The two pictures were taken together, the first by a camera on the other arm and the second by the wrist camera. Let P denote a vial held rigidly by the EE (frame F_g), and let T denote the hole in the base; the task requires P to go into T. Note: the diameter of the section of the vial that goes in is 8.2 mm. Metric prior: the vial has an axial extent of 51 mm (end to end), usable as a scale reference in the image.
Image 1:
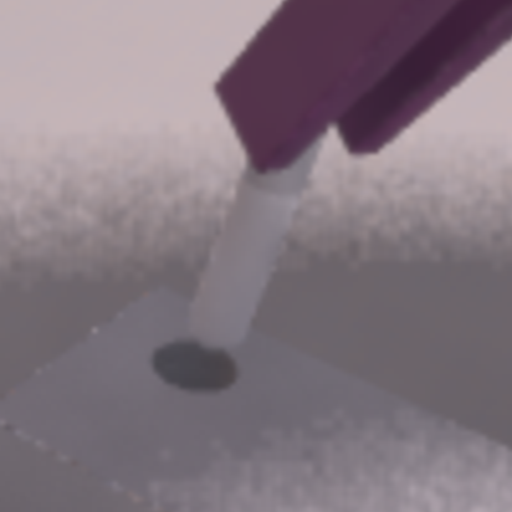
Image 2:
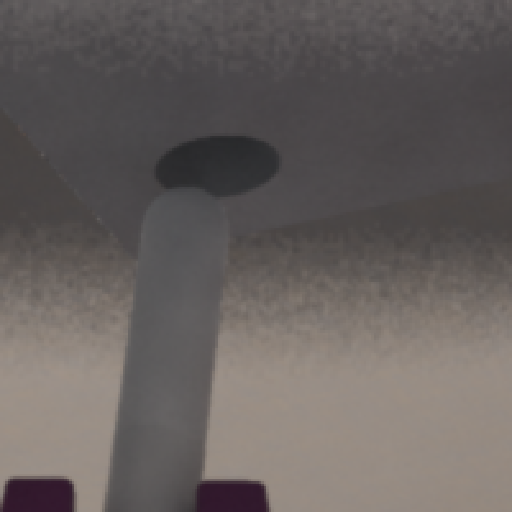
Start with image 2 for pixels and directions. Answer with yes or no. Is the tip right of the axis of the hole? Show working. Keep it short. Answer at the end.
Tip at (190, 192), hole at (217, 168)
Gap along the axis ≈ 1.9 mm
Pushed straight in, it lands at (188, 174)
Its miss has a component of 29.4 px left
Scale that way ≈ 10.5 px/mm
Offset = 29.4 / 10.5 = 2.8 mm
=> No

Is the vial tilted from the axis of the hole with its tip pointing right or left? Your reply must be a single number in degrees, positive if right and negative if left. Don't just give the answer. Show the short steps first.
Tip at (190, 192)
20 mm back along its center line: (166, 389)
If it were straight, that would be at (208, 389)
The difference has a component of 42.2 px left
At about 11.2 px/mm, that's 42.2 / 11.2 = 3.8 mm
Its tail end leans asin(3.8 / 20) = 11° that way, so its tip points right
=> 11

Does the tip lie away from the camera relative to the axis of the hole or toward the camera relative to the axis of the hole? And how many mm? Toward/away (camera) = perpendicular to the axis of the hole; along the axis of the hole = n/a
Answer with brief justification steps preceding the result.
Image 2: tip at (190, 192), hole at (217, 168)
Image 1: tip at (208, 346), hole at (194, 366)
Let g be the gap along the axis, d the offset away from image 2's camera, and s the offset to the right in image 2
s ≈ -2.8 mm
In image 2 it looks 2.0 mm out along the axis: 0.87 g + 0.49 d + 0.01 s = 2.0
In image 1 it looks 1.2 mm across the axis (right is positive): -0.78 d - 0.63 s = 1.2
Solving: g = 1.9 mm, d = 0.7 mm
=> Away, 0.7 mm
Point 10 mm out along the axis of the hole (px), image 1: (209, 306)
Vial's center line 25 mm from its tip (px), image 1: (272, 181)
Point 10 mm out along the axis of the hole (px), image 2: (227, 262)
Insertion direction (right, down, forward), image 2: [-0.07, -0.91, 0.40]
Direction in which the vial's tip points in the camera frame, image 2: [0.12, -0.91, 0.39]
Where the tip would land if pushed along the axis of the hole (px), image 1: (205, 357)

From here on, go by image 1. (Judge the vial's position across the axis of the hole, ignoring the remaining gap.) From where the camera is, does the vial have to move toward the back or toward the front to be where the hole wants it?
front

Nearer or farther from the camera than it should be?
farther

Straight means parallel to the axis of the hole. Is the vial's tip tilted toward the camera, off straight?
Yes.
